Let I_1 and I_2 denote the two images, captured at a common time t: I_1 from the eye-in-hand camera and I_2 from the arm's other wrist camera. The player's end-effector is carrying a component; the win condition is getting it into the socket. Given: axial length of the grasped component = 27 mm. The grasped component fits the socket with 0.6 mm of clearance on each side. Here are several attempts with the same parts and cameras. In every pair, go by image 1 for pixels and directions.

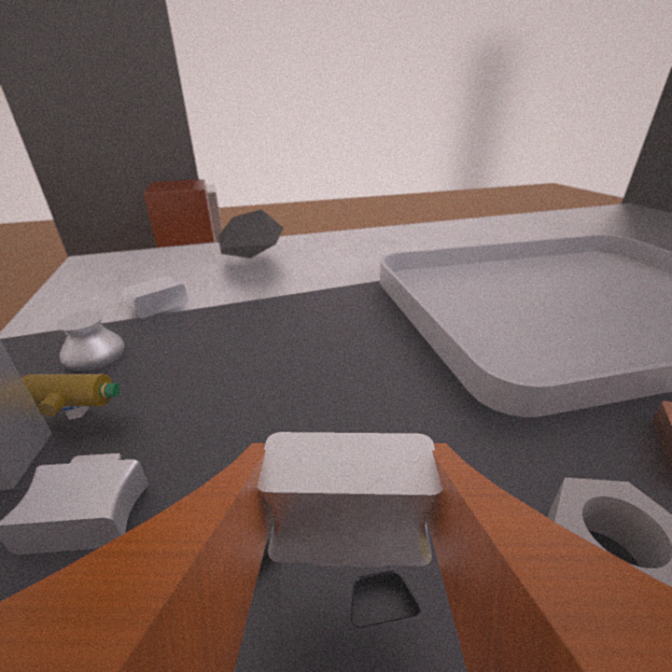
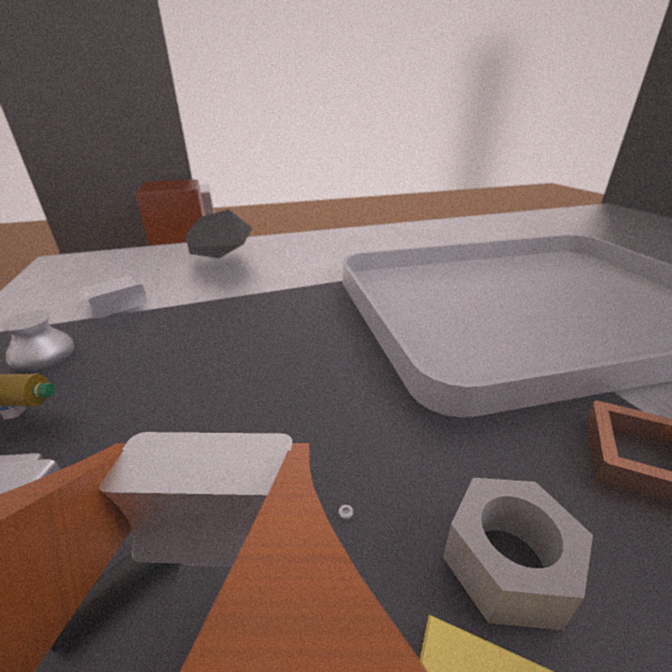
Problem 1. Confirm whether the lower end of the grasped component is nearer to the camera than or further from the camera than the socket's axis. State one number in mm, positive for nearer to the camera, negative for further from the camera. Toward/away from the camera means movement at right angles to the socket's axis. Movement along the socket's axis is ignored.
2.1
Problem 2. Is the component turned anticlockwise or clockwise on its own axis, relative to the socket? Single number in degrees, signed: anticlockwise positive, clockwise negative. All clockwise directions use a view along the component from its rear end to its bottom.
-12.2
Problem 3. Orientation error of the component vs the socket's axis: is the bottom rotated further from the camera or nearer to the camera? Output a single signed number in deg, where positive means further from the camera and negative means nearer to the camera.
-2.1
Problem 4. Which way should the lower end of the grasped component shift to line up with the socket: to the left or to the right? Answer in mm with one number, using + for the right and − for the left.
8.6
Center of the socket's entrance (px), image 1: x=382, y=596
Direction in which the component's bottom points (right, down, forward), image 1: [0.02, 0.87, 0.48]

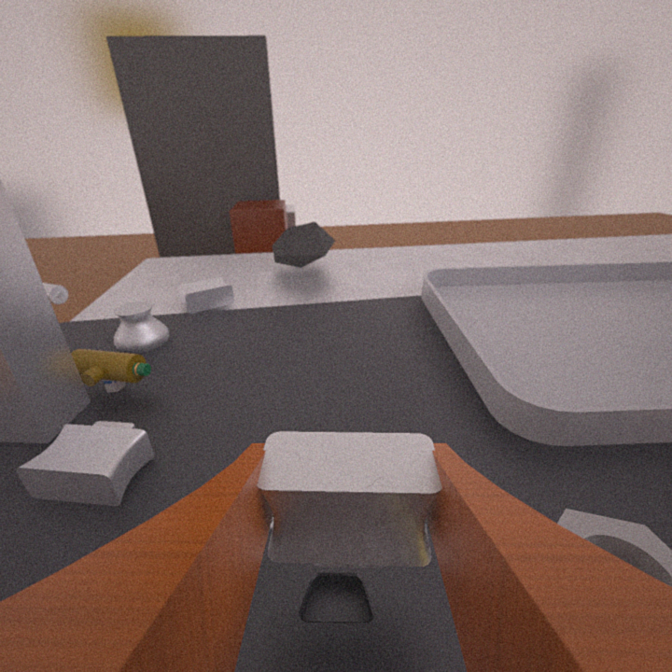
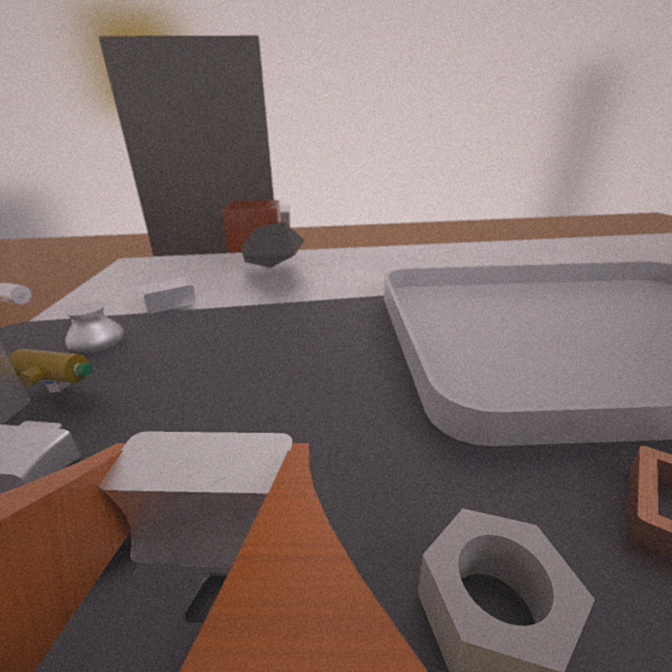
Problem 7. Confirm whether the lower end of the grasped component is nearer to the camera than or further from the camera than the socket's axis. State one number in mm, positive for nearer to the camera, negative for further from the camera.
0.7
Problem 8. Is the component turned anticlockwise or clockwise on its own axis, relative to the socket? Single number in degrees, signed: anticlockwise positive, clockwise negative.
-1.0
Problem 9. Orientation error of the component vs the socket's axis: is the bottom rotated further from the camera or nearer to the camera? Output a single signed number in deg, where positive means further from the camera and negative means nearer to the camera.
0.0
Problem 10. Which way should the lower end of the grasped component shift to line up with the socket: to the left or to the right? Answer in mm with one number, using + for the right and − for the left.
-3.2
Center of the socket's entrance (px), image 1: x=336, y=596
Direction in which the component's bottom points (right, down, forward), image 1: [0.02, 0.88, 0.47]

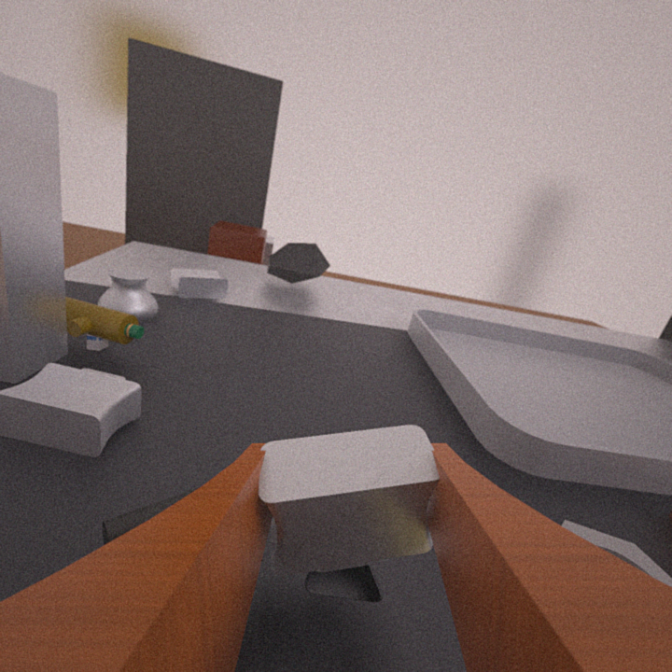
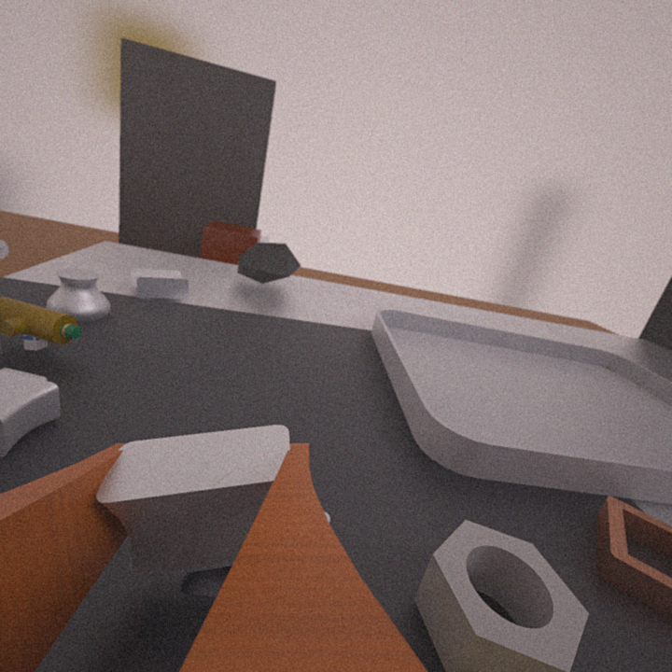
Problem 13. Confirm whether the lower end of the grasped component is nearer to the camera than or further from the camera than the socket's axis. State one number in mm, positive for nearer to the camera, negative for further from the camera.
1.7
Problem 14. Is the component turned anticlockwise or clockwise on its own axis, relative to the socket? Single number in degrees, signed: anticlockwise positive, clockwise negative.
8.5
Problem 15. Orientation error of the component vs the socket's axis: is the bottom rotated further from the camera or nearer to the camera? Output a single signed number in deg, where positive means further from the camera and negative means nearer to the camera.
10.7
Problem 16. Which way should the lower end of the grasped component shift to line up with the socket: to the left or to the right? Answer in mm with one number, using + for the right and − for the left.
0.5
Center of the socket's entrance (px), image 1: x=343, y=573
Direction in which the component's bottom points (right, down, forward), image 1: [0.02, 0.88, 0.47]
